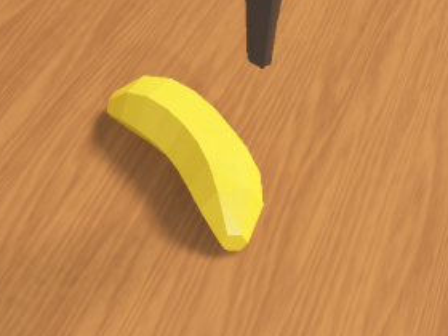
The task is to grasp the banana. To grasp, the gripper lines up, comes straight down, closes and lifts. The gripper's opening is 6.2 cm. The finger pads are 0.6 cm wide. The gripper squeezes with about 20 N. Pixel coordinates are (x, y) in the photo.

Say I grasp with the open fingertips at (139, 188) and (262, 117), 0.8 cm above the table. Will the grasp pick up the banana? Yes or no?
Yes
